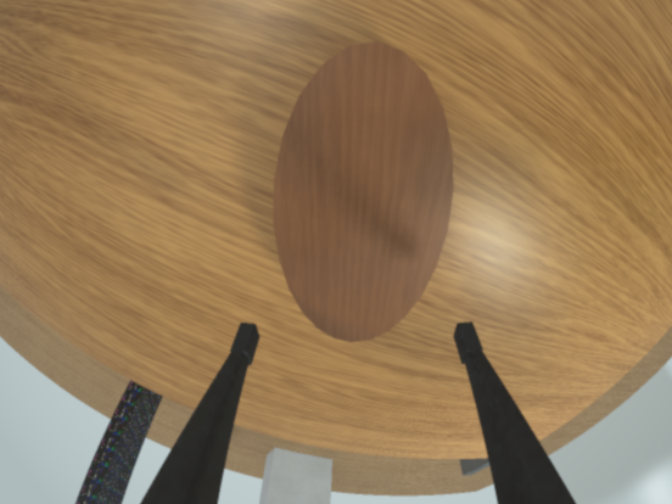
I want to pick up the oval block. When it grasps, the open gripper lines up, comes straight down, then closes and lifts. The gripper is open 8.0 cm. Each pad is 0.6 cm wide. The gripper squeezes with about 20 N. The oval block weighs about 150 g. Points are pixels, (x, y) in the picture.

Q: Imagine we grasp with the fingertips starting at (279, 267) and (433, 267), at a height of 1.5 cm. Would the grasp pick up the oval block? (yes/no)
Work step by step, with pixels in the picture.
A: Way in: clear.
The fingers overlap it by 1.4 cm from their tips.
Width at the pads: 6.7 cm
Once gripped, the pads press on it about 10° from head-on.
Weight: about 150 g
Center of mass: (361, 211), 3.2 cm horizontally from the middle of where it's gripped
The pads can hold that.
Answer: yes
